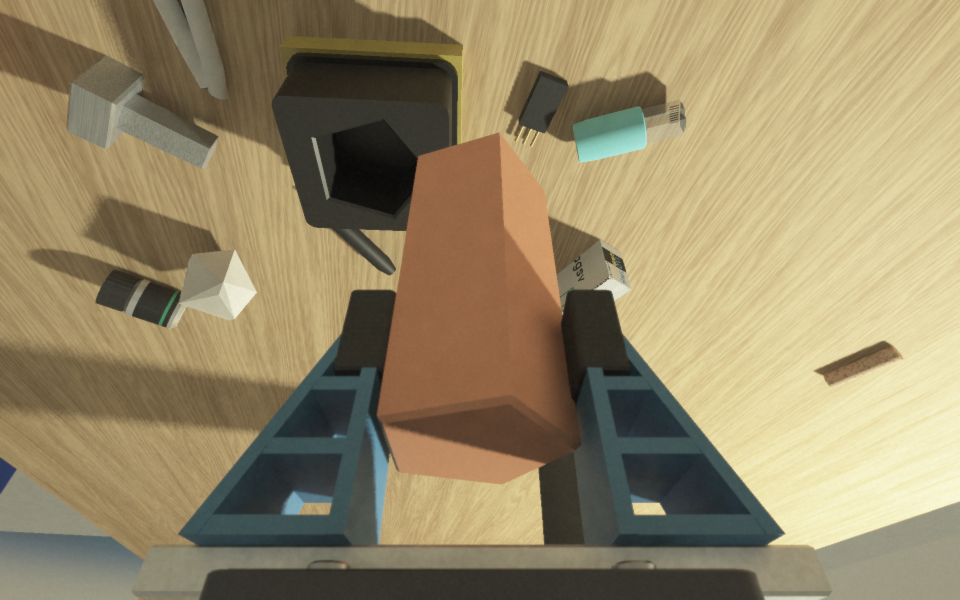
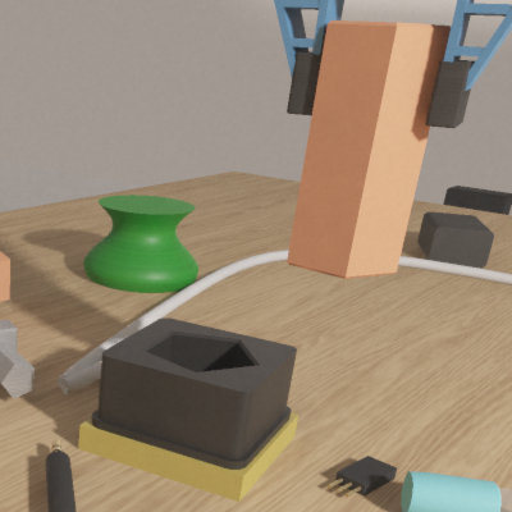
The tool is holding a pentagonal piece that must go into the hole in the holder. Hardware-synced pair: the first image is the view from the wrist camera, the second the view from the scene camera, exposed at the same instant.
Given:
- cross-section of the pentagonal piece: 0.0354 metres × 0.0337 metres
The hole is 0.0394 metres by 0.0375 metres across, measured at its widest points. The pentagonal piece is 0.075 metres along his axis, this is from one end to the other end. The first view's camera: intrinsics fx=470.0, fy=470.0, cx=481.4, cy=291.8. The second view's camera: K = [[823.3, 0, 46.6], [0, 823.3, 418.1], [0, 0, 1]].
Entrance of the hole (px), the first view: [370, 172]
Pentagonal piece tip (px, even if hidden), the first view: [476, 188]
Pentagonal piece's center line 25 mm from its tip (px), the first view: [476, 251]
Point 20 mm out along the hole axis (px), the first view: [360, 208]
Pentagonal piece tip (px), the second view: [338, 265]
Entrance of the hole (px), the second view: [201, 350]
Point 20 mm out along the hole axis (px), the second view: [208, 297]
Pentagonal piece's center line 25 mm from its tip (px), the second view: [353, 190]
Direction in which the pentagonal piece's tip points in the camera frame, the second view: [-0.04, 0.90, 0.43]
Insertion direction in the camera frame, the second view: [-0.04, 0.90, 0.43]
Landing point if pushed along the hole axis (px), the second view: [319, 358]
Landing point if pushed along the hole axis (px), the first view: [477, 125]

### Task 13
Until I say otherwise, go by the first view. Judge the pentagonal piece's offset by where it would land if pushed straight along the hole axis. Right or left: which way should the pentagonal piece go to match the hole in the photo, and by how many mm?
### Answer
Left, 33 mm

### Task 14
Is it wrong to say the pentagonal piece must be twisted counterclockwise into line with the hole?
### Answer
Yes

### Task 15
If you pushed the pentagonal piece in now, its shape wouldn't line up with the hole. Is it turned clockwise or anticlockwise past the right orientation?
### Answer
It's turned anticlockwise past it.

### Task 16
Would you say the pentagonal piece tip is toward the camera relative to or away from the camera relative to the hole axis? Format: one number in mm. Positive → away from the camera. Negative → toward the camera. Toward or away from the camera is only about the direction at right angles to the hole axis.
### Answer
-26
